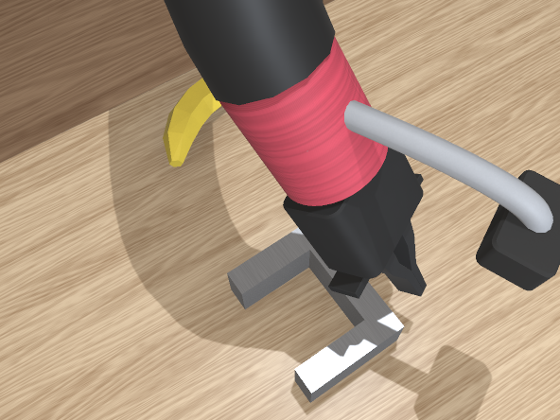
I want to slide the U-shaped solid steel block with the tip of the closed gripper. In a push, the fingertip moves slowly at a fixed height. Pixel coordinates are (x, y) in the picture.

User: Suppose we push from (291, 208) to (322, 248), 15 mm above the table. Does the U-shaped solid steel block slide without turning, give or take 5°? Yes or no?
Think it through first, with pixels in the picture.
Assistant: In the picture, it goes mostly down.
The center of mass is at (322, 300).
The push's line passes right of the center of mass.
Pushing down, right of the center of mass, turns it clockwise.
Answer: No
